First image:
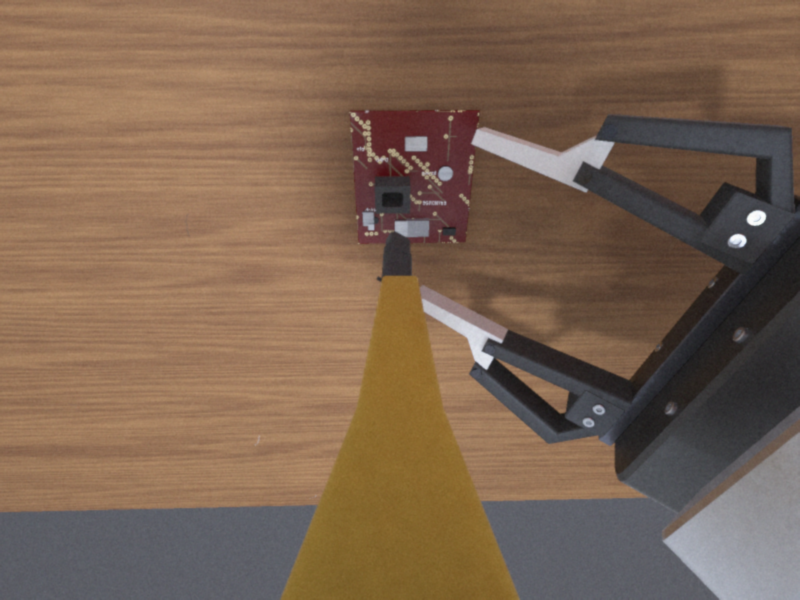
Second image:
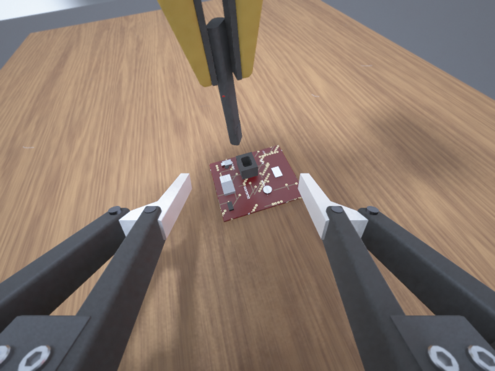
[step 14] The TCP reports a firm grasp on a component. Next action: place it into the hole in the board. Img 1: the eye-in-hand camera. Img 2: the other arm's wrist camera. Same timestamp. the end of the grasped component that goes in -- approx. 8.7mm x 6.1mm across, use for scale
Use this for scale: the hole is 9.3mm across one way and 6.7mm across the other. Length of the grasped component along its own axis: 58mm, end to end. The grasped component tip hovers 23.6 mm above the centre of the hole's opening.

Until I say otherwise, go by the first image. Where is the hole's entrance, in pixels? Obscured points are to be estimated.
(392, 200)
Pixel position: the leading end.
(398, 239)
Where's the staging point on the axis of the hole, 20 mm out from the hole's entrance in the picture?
(393, 222)
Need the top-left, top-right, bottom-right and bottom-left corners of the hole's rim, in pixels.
(381, 192), (403, 192), (403, 207), (382, 207)
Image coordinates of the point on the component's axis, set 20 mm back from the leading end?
(397, 268)
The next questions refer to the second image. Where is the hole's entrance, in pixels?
(246, 161)
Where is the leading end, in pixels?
(236, 141)
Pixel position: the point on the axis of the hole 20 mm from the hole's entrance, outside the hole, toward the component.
(244, 141)
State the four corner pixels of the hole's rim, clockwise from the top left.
(240, 157), (248, 155), (252, 164), (243, 167)
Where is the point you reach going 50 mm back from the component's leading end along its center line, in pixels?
(219, 47)
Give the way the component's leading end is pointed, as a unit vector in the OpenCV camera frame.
[0.09, 0.55, 0.83]
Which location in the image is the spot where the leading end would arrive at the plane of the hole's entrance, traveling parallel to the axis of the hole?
(240, 165)
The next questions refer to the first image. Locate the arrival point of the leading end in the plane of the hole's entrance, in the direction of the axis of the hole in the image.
(397, 211)
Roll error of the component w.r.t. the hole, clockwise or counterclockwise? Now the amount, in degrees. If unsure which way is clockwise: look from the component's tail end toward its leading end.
clockwise, 31 deg
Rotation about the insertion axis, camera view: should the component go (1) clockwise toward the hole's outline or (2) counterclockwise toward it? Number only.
2
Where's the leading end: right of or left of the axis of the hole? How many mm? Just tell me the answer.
right, 1.7 mm
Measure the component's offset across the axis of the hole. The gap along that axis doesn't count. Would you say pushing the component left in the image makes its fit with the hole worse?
No
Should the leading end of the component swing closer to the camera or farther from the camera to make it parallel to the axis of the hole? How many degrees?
farther, 1 deg
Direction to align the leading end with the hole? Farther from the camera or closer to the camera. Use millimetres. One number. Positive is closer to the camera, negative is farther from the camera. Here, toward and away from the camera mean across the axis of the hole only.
5.4
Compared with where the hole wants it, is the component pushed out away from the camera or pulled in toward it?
Pushed out
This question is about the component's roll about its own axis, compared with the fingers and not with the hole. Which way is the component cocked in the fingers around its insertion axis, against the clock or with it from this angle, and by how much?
With the clock, 31°
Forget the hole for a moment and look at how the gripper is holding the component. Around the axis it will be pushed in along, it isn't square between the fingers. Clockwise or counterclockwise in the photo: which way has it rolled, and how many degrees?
clockwise, 31 degrees
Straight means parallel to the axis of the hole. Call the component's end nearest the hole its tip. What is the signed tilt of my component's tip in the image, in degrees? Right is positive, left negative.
2°
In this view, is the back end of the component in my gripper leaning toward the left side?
Yes
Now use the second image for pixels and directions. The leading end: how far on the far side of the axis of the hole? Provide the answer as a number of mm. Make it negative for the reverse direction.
-2.8
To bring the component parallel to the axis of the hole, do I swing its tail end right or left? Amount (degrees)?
right, 1 deg
